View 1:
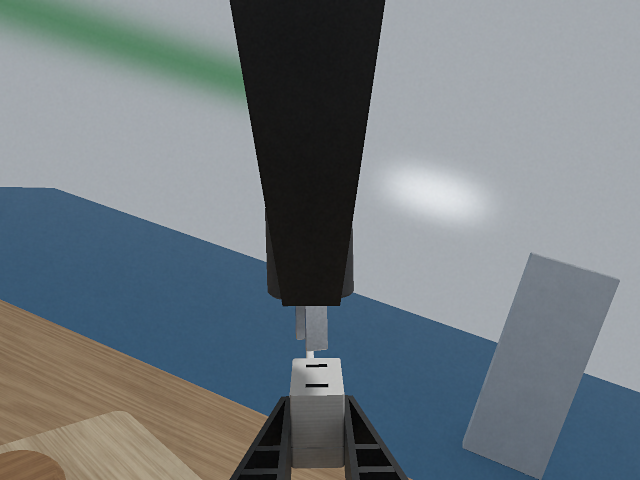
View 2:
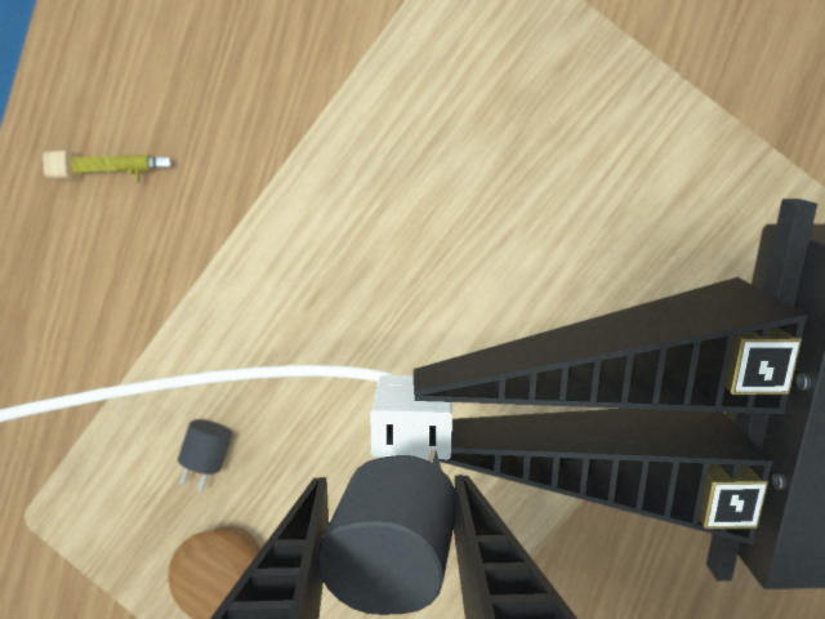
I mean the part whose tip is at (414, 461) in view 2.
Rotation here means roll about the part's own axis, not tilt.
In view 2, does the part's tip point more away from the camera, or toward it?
Away
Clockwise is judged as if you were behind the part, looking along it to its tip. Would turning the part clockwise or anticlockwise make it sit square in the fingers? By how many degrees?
15° clockwise
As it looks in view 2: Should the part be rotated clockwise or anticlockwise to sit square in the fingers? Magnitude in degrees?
15° clockwise
